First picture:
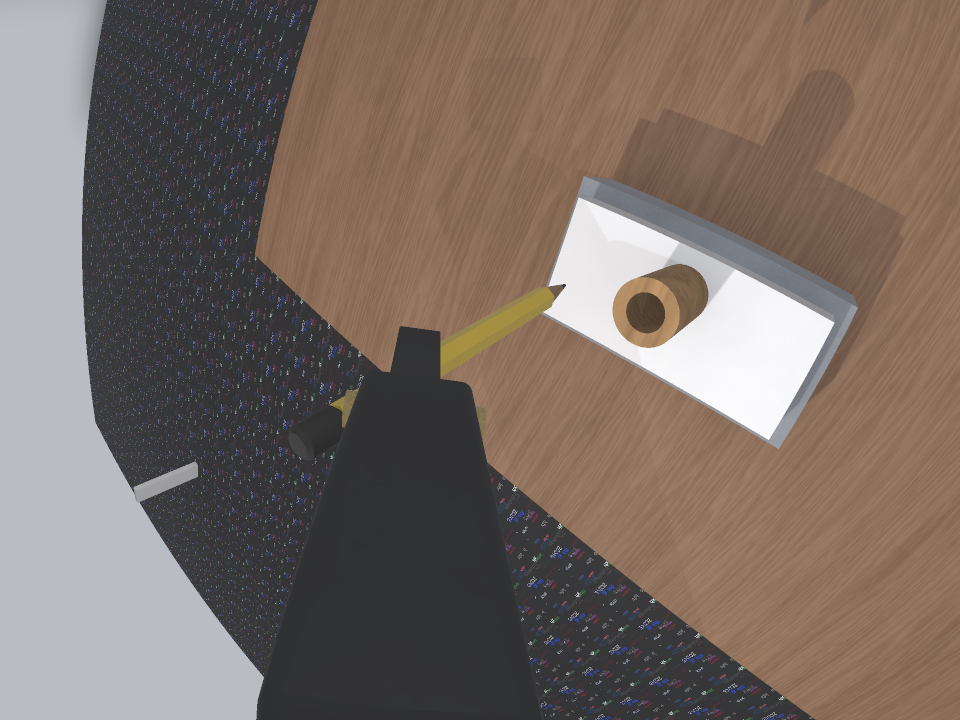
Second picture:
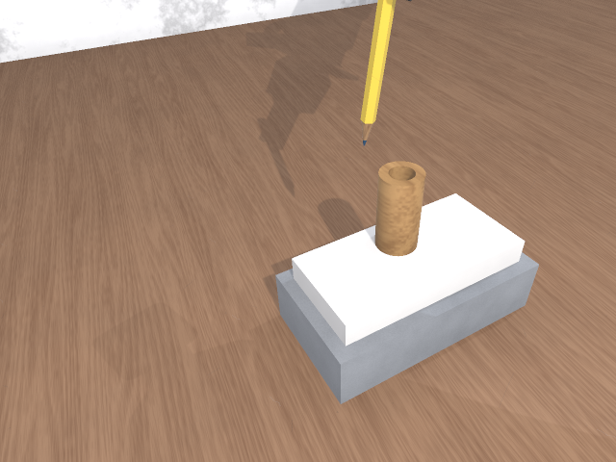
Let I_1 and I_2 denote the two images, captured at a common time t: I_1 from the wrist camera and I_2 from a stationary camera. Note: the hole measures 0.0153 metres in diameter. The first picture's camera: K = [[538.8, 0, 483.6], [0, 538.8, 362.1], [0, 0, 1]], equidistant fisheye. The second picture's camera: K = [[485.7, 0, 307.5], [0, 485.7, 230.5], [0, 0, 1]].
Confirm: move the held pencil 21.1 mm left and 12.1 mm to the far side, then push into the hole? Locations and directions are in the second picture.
No. That move goes the wrong way. Tilt the held pencil's rear end 6° left and 4° to the far side, pivoting on its leading end. Move the held pencil 21.1 mm right and 12.1 mm to the far side. Then guide it straight in.
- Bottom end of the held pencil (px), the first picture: (565, 285)
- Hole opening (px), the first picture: (645, 312)
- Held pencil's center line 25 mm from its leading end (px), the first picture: (528, 306)
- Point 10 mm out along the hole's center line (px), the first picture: (636, 317)
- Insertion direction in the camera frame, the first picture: [0.57, -0.26, 0.78]
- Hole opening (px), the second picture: (402, 173)
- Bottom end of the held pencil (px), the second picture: (363, 145)
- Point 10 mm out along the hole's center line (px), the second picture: (403, 157)
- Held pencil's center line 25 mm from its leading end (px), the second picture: (370, 101)
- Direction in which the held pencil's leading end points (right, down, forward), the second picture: [-0.05, 0.73, 0.68]
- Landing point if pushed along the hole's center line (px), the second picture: (362, 183)
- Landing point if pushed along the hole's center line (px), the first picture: (592, 276)
